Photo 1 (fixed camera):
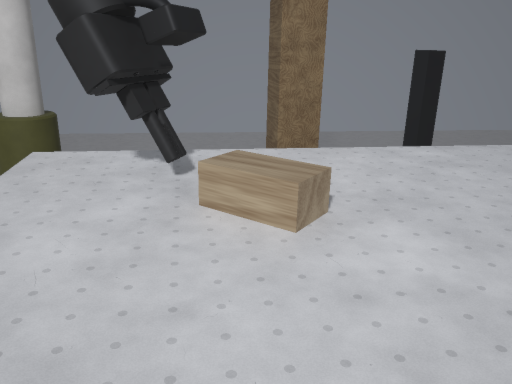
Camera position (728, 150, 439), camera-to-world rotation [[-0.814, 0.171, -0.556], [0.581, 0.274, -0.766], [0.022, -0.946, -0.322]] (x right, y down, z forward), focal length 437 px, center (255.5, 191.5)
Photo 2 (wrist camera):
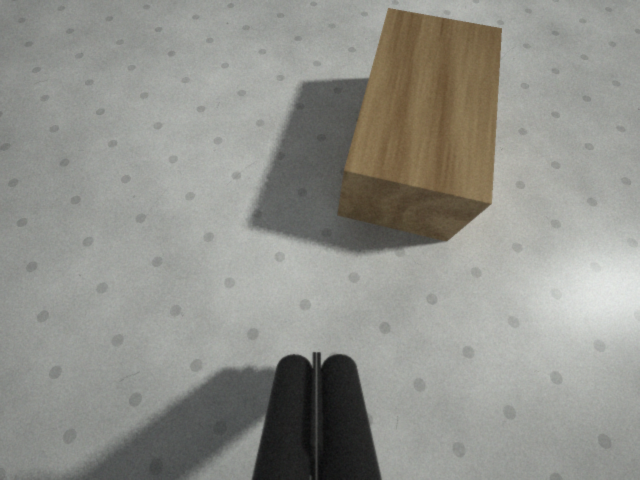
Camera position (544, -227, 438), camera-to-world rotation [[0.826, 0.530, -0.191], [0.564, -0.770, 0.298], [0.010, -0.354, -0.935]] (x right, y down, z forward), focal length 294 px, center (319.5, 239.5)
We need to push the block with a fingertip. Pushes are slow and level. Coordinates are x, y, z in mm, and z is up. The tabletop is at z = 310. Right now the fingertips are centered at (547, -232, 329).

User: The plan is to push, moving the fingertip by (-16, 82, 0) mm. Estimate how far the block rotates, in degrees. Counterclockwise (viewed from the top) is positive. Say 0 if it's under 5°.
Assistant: 0

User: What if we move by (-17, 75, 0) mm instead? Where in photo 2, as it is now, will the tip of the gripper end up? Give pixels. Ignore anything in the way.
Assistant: (382, 185)

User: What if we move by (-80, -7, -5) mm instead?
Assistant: (140, 263)

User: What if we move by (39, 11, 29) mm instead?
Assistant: (483, 437)
